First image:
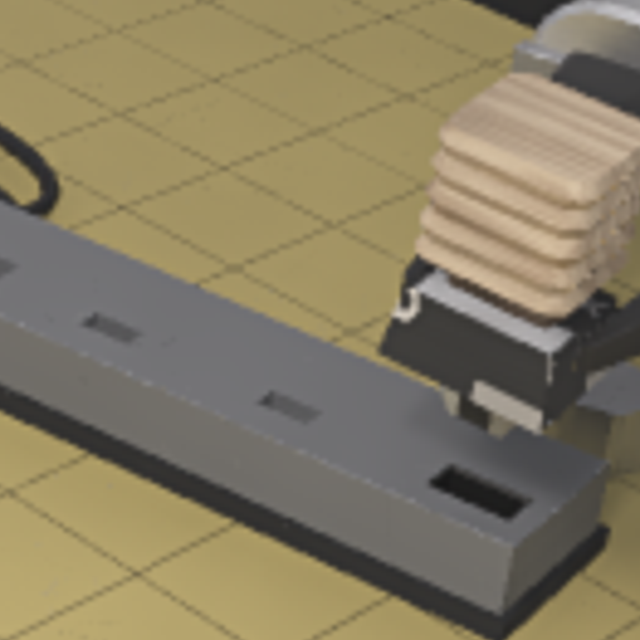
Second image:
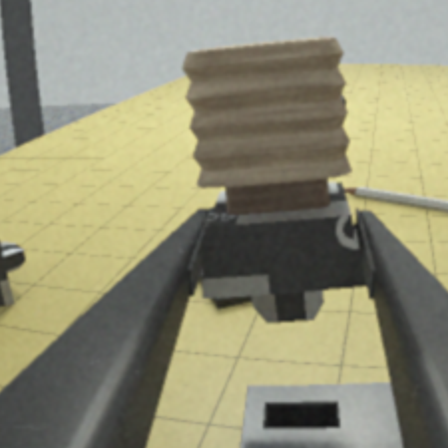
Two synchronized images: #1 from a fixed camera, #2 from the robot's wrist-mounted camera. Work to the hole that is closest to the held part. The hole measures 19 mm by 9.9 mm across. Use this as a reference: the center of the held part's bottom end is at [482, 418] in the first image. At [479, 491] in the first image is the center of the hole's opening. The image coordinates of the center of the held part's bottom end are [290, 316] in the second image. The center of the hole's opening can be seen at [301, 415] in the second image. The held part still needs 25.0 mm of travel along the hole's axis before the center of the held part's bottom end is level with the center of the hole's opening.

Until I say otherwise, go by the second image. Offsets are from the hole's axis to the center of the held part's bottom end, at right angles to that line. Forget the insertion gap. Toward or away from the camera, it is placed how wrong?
Too far away from the camera
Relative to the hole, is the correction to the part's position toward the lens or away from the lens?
Toward the lens
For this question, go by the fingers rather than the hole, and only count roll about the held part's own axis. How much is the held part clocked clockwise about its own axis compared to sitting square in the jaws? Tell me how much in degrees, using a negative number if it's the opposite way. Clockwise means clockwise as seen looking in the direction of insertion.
0
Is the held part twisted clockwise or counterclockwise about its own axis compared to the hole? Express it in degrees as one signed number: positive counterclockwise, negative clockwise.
0
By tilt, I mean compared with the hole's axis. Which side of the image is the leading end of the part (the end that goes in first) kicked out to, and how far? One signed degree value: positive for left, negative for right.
-4°
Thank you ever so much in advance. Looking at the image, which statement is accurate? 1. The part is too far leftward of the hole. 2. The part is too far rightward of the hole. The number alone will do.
1
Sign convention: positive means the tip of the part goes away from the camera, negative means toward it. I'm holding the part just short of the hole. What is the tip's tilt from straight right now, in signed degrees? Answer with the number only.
-3
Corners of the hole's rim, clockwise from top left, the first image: [430, 484], [453, 466], [529, 499], [507, 518]
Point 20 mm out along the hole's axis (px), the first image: [494, 413]
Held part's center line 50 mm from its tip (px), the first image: [529, 218]
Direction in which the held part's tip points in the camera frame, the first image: [-0.13, 0.84, 0.53]
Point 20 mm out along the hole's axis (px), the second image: [300, 356]
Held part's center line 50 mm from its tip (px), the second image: [272, 132]
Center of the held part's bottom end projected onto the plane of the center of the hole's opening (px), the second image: [292, 389]
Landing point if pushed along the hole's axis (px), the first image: [463, 518]
